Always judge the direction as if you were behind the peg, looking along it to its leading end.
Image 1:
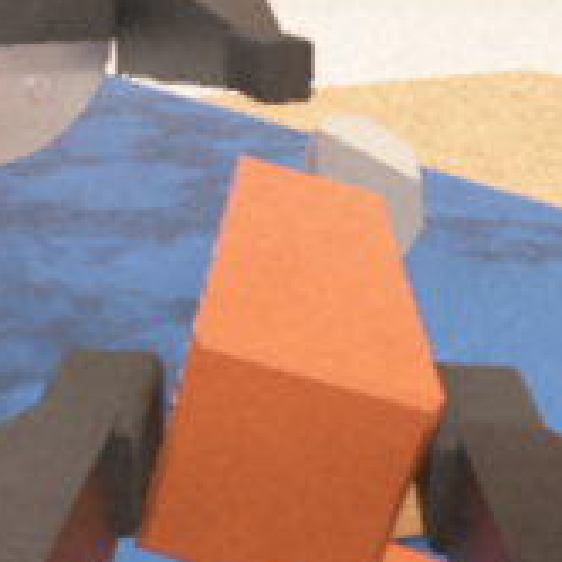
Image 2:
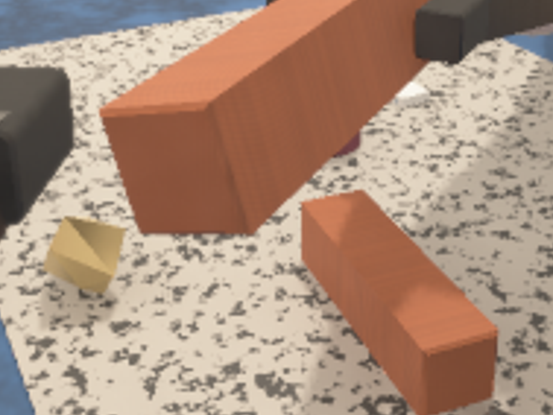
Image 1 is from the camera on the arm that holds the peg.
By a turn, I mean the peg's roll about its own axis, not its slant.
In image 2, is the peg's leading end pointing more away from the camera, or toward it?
Toward

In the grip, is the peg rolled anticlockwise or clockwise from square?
Clockwise
